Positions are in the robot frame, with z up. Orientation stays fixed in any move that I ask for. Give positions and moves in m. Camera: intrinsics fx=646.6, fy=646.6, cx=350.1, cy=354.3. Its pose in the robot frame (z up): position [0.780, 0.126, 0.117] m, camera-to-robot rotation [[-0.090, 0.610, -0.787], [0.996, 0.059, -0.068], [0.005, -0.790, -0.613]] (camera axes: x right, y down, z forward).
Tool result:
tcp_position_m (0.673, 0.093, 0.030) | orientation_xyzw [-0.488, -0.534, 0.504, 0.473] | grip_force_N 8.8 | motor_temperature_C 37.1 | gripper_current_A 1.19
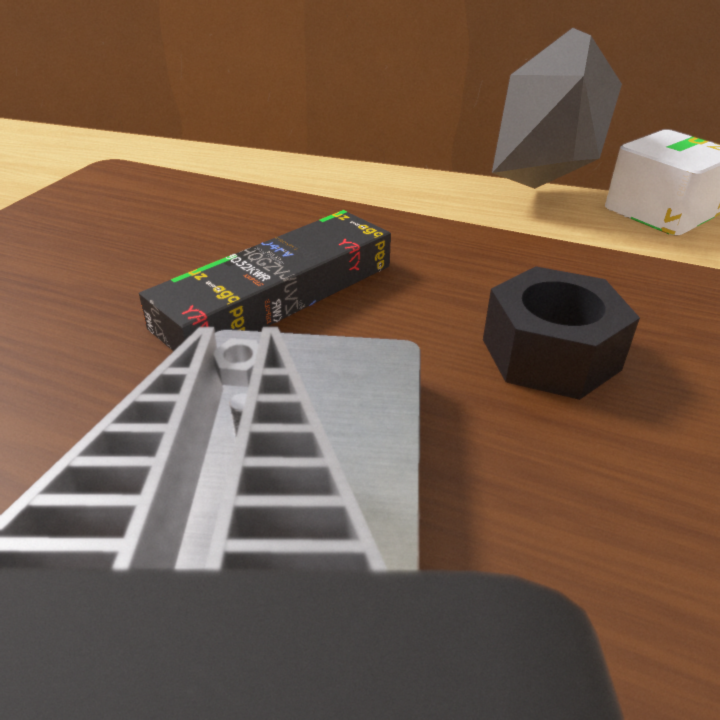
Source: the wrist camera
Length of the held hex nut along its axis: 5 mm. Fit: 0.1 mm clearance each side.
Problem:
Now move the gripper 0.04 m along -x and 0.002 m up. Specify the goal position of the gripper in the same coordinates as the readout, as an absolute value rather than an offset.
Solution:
(0.633, 0.093, 0.032)
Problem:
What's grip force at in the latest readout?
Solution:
8.8 N
